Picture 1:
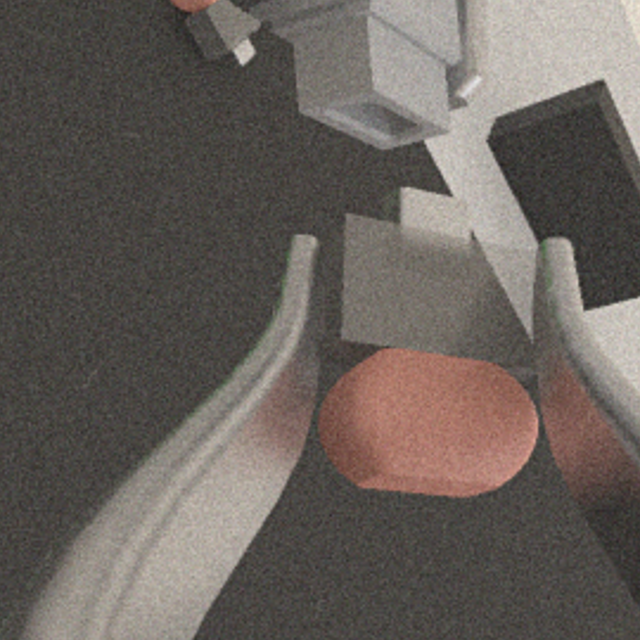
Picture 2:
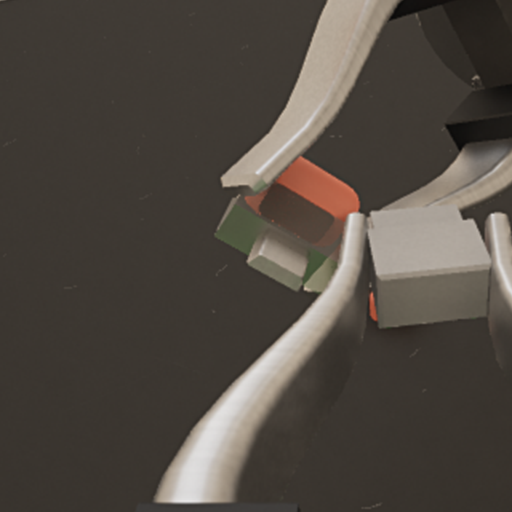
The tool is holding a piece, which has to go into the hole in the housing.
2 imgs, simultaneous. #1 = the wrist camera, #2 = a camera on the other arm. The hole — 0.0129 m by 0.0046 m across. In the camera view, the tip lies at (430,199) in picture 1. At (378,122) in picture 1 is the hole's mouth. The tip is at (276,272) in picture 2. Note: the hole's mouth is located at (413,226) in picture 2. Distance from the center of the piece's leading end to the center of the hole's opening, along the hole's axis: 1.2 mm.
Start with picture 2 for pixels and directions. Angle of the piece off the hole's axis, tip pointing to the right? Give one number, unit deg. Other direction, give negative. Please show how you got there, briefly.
Tip at (276,272)
30 mm back along its center line: (301,199)
If it were straight, that would be at (275,199)
The difference has a component of 26.1 px to the right
At about 4.3 px/mm, that's 26.1 / 4.3 = 6.1 mm
Its tail end leans asin(6.1 / 30) = 12° that way, so its tip points to the left
=> -12
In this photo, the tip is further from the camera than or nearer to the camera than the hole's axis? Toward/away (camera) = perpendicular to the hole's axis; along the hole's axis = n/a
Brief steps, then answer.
Picture 2: tip at (276,272), hole at (413,226)
Picture 1: tip at (430,199), hole at (378,122)
Let g be the gap along the axis, d the offset away from picture 2's camera, and s the offset to the right in picture 2
s ≈ -28.5 mm
In picture 2 it looks -0.8 mm out along the axis: 0.55 g - 0.82 d - 0.14 s = -0.8
In picture 1 it looks 10.4 mm out along the axis: 0.95 g + 0.14 d - 0.3 s = 10.4
Solving: g = 1.0 mm, d = 6.5 mm
=> Further
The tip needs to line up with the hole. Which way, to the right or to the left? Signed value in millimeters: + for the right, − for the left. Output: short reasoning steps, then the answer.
Tip at (276,272), hole at (413,226)
Gap along the axis ≈ 1.2 mm
Pushed straight in, it lands at (277,275)
Its miss has a component of 142.6 px to the left
Scale that way ≈ 5.0 px/mm
Offset = 142.6 / 5.0 = 28.5 mm
=> 28.5
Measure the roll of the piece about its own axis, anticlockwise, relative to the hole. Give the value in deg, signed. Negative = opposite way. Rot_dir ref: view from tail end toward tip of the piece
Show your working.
Across its tip, its midline runs from (251,258) to (301,285)
Matched to the hole, that would run from (248,271) to (304,272)
So it's rolled about 35° anticlockwise
=> 35
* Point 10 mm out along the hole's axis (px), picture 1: (387,214)
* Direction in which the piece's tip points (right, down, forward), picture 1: [0.01, -0.96, 0.29]
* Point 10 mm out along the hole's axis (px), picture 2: (406,201)
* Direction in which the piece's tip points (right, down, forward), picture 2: [-0.03, 0.57, -0.82]
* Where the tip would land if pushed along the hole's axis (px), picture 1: (429,190)
